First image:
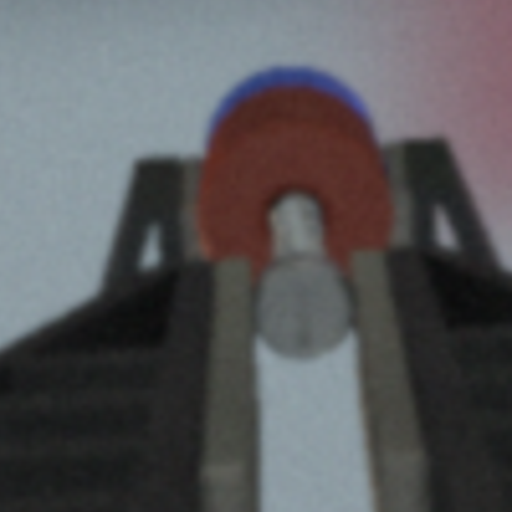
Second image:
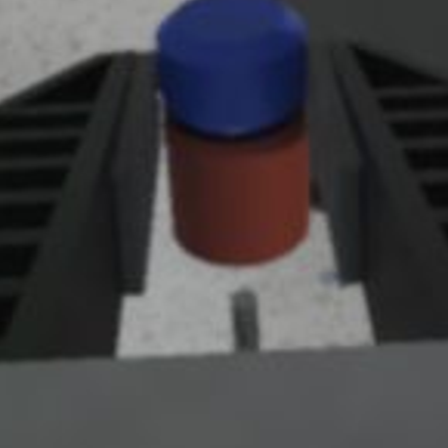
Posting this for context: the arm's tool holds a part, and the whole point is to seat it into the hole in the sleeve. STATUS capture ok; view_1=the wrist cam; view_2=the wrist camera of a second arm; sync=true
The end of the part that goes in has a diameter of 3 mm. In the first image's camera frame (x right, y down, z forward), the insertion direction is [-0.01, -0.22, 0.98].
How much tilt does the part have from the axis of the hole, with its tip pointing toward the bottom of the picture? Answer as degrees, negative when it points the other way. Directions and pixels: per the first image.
0
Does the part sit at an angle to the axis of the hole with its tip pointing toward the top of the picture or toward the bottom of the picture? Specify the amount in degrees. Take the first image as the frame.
0°
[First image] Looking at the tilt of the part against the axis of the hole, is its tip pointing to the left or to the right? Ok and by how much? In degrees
0°
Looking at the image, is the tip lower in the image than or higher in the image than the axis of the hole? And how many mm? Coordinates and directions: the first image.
Higher, 3 mm
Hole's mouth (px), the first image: (295, 218)
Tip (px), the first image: (297, 216)
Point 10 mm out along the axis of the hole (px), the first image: (297, 256)
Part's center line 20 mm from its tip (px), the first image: (302, 304)
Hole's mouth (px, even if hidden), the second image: (240, 226)
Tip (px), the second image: (243, 297)
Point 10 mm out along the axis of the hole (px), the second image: (245, 304)
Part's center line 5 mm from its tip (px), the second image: (245, 333)
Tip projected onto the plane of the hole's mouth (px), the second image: (238, 208)
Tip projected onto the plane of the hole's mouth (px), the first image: (294, 176)
